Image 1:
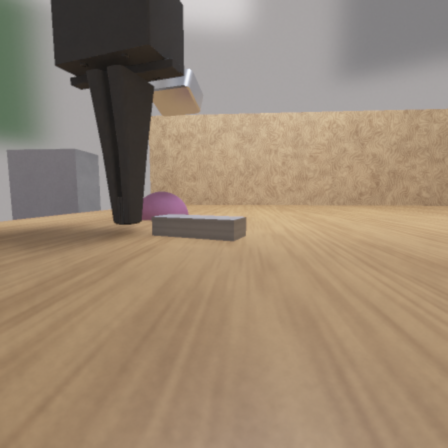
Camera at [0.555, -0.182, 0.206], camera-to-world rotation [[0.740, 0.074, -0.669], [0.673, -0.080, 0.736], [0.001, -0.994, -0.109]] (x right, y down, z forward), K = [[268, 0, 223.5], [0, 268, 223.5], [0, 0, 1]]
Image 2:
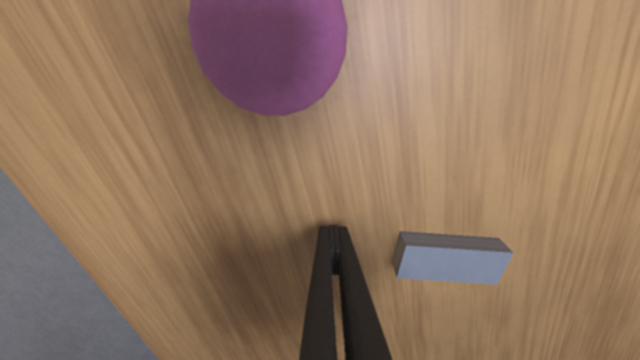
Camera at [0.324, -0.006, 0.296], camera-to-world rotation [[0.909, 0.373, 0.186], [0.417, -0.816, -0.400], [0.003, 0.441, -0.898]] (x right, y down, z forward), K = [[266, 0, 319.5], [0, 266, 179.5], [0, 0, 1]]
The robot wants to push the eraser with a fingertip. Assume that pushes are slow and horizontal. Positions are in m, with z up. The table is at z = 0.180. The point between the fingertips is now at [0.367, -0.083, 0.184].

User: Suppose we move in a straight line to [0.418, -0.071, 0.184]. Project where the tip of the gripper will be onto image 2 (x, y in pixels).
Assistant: [426, 251]

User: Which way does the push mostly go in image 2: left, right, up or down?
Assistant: right

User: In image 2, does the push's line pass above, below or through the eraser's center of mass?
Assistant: Through it

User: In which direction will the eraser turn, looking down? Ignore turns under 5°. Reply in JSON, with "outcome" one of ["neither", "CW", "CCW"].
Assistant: {"outcome": "neither"}

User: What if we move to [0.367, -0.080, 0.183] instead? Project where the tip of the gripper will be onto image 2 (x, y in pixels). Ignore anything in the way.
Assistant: [334, 230]

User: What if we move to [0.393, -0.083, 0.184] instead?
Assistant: [375, 252]

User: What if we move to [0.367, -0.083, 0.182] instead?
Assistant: [332, 233]

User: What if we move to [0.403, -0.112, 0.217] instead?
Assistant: [375, 348]
